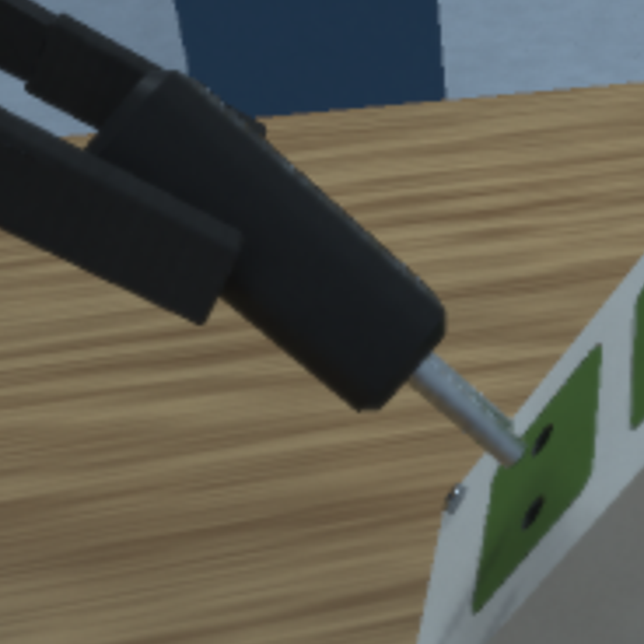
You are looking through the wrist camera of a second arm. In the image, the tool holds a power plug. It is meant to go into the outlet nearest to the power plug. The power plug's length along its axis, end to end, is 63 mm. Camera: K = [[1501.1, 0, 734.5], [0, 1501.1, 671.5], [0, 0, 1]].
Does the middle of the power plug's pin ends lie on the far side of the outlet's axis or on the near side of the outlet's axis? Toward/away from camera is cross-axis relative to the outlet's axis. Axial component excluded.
near side
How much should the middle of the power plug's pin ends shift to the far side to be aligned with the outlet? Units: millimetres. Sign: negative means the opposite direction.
10
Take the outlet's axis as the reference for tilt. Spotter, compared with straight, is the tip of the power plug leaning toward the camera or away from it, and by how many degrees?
Toward the camera, 3°
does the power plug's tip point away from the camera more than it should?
no
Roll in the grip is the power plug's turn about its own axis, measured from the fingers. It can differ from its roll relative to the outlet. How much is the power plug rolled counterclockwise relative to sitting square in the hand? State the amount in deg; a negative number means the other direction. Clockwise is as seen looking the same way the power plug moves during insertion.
12
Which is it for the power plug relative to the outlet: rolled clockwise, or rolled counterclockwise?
counterclockwise
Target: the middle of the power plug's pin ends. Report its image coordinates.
(512, 446)
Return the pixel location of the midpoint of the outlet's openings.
(537, 475)
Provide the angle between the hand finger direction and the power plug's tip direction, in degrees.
15
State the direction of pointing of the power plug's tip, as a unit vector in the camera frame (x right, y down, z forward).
[0.70, 0.60, 0.38]
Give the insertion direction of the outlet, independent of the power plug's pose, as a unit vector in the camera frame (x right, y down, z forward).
[0.78, 0.45, 0.43]
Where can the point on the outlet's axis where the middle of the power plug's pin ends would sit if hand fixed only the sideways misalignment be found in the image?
(491, 447)
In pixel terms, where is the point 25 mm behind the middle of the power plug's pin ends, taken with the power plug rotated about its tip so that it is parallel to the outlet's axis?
(354, 350)
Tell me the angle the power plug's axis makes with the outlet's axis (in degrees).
10
